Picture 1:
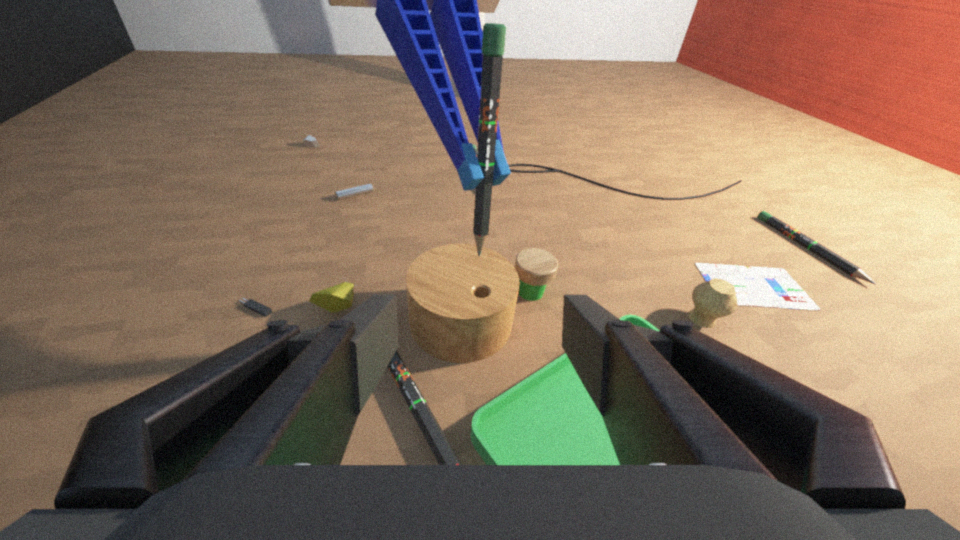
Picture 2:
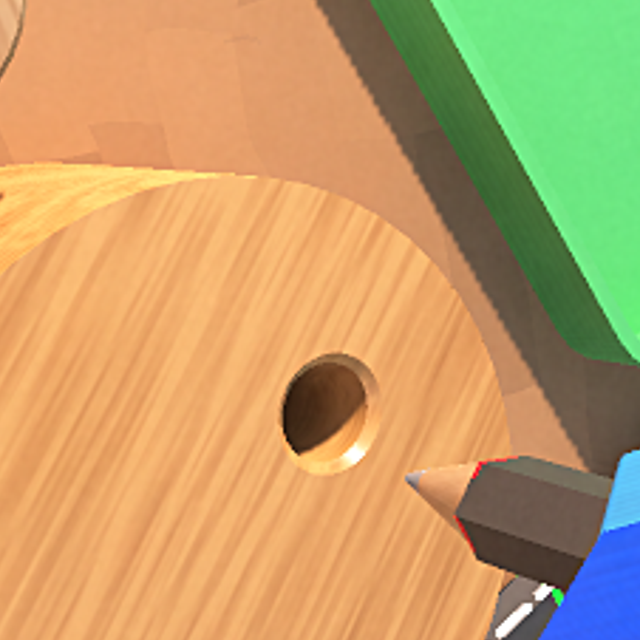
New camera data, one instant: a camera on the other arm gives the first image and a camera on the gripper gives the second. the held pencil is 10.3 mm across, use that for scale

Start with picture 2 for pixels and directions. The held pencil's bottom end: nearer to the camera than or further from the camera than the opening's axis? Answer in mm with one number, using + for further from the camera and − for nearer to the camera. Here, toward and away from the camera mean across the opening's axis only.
-5.0
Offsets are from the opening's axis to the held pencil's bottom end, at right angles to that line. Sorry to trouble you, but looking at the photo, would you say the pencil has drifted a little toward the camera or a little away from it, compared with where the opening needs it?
toward
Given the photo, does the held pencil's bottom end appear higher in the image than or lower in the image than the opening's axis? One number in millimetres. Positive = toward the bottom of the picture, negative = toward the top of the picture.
4.5
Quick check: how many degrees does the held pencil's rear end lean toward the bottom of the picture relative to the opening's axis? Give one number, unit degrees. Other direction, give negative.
2
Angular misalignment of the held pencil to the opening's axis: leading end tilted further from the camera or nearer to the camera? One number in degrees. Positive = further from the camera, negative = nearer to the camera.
4
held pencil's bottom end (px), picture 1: (479, 256)
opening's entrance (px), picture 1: (481, 291)
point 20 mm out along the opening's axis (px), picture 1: (483, 267)
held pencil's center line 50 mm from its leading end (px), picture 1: (484, 179)
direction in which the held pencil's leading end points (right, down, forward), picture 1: [-0.06, 0.81, 0.58]
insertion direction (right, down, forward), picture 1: [-0.07, 0.76, 0.64]
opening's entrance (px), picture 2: (330, 413)
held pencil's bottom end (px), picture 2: (409, 478)
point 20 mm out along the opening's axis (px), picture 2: (437, 436)
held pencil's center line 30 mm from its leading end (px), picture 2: (582, 533)
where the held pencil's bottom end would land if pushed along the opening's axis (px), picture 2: (281, 446)
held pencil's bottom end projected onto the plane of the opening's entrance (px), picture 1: (476, 284)
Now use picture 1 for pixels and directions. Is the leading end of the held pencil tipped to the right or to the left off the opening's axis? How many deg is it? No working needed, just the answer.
right, 1 deg
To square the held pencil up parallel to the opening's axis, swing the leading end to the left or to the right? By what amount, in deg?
left, 1 deg
